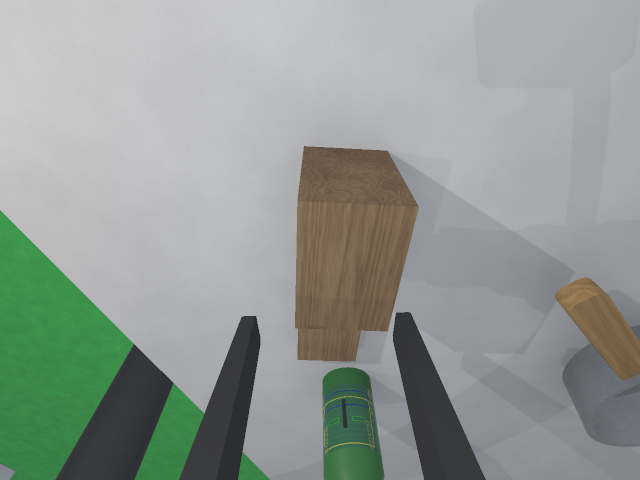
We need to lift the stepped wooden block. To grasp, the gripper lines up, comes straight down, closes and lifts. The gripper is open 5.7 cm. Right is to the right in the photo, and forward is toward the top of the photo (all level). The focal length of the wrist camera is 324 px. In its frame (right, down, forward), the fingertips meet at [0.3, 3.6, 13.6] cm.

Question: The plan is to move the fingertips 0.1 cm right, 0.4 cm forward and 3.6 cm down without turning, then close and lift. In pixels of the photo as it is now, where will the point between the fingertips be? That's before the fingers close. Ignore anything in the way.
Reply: [326, 264]

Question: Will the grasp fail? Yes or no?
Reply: Yes
